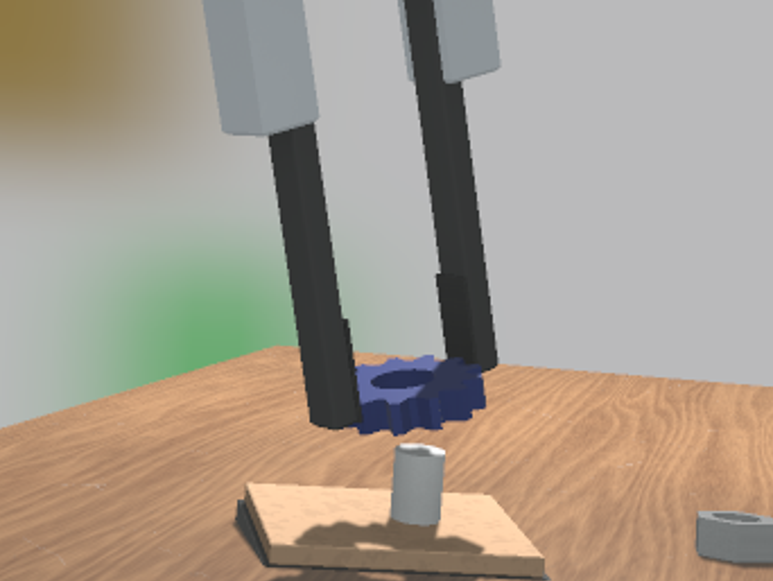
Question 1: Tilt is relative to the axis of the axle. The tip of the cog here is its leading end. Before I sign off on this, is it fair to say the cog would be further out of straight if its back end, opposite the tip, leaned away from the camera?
No
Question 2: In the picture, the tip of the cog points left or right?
right
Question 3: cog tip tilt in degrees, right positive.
11
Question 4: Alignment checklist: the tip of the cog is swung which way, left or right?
right
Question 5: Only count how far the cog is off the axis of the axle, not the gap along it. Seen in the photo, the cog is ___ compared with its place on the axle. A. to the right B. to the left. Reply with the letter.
B
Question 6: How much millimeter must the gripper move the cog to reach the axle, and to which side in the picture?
4.0 mm to the right
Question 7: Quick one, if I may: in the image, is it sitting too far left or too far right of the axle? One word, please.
left
